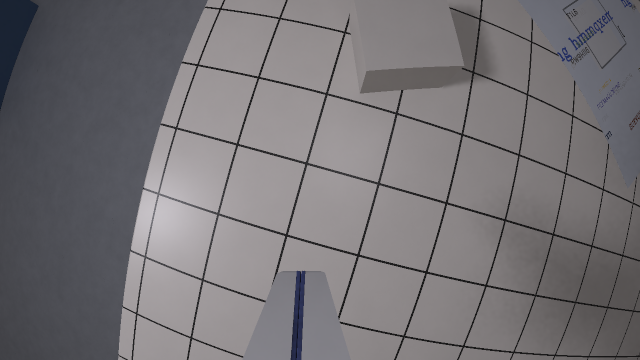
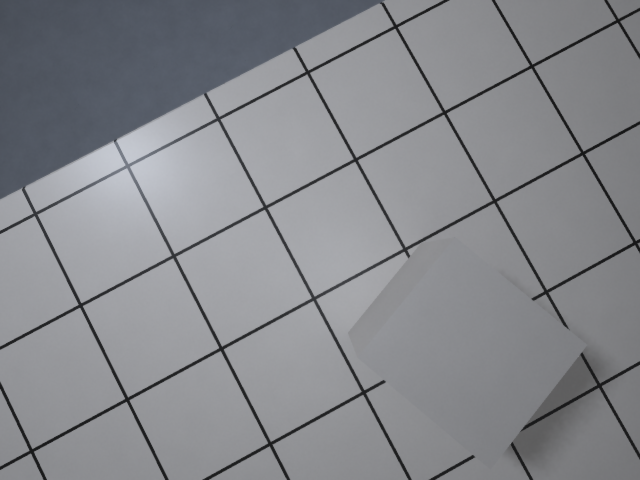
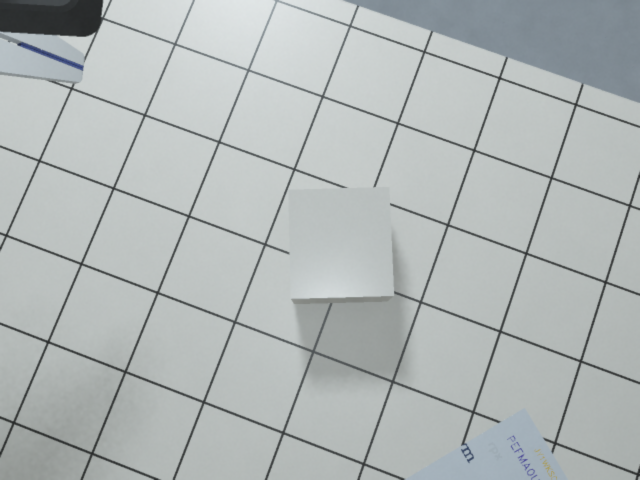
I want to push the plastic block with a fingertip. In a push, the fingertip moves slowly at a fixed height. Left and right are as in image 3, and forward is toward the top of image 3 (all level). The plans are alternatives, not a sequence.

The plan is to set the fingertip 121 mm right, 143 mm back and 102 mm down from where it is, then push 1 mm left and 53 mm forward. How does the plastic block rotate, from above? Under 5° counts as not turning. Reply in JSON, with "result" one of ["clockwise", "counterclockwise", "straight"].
{"result": "clockwise"}

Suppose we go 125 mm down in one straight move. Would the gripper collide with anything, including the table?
No.

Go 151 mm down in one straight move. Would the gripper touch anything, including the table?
Yes

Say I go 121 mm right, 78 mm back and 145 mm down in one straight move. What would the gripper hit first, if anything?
The plastic block
